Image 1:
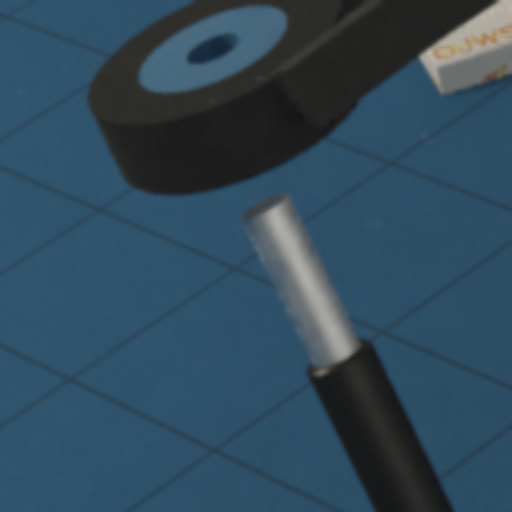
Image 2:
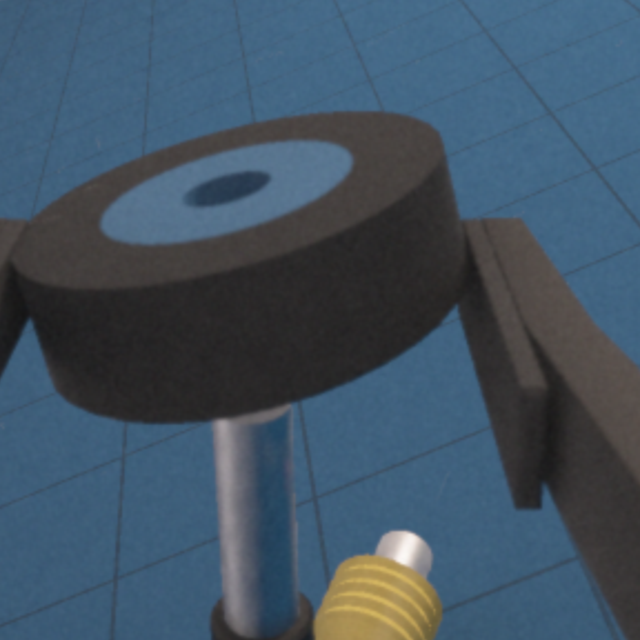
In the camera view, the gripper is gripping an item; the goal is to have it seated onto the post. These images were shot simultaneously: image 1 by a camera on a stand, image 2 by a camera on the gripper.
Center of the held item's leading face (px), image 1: x=245, y=122
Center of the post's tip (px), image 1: x=264, y=206
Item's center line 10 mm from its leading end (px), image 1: x=223, y=72
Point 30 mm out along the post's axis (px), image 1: x=187, y=50
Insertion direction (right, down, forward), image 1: [0.43, 0.83, 0.35]
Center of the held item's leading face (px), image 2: x=260, y=313
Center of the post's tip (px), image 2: x=251, y=402
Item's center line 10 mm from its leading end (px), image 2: x=237, y=229
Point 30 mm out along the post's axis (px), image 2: x=239, y=159
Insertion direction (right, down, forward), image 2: [0.03, 0.94, 0.34]
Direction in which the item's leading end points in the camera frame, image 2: [0.24, 0.93, 0.27]
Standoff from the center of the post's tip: 13.9 mm
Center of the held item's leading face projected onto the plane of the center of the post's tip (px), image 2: x=265, y=423
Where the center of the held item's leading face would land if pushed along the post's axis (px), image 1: x=280, y=193
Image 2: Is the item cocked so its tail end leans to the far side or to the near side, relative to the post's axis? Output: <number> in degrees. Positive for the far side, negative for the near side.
4
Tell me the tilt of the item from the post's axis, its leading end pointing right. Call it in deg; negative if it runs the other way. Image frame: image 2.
12
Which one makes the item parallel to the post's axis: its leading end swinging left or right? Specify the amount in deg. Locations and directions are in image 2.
Left, 12°
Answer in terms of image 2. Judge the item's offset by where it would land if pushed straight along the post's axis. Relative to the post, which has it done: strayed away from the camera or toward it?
toward
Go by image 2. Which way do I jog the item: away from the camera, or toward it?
away
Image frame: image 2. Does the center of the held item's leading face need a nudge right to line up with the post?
No
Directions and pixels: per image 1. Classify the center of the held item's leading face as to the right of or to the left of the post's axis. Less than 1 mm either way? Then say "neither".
Right
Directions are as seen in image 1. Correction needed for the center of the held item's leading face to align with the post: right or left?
Left
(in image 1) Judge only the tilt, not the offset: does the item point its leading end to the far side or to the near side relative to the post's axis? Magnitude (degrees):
Far side, 12°
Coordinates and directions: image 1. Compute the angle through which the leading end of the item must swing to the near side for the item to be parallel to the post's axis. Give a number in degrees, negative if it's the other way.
12
